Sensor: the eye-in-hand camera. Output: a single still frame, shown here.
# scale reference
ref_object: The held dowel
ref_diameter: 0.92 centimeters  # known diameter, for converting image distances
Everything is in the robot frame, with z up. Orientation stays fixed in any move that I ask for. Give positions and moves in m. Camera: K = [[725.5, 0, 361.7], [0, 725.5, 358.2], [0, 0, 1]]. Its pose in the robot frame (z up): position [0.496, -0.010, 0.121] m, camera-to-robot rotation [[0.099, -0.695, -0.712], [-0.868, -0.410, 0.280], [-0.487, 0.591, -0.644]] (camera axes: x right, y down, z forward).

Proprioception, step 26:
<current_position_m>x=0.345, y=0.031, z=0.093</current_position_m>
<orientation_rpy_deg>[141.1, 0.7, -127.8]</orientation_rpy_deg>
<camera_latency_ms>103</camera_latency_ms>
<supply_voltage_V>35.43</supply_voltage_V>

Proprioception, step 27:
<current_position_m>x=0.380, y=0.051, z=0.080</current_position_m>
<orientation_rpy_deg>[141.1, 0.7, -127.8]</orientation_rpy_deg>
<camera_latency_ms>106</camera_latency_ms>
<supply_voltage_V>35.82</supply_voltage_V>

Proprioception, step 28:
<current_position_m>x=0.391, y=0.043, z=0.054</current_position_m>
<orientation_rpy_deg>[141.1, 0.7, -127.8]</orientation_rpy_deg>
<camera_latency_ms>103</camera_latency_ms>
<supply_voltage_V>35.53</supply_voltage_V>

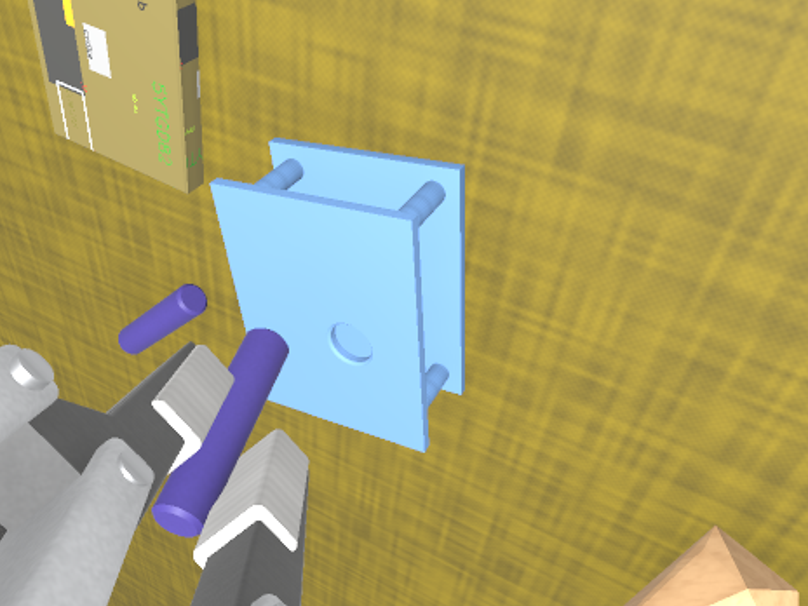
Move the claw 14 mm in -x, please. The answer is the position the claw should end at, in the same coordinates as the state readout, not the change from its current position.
x=0.377, y=0.043, z=0.054
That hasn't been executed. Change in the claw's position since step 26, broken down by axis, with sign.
x=0.046, y=0.012, z=-0.039
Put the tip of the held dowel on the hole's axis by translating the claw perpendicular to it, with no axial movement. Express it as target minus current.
x=-0.003, y=-0.012, z=0.000
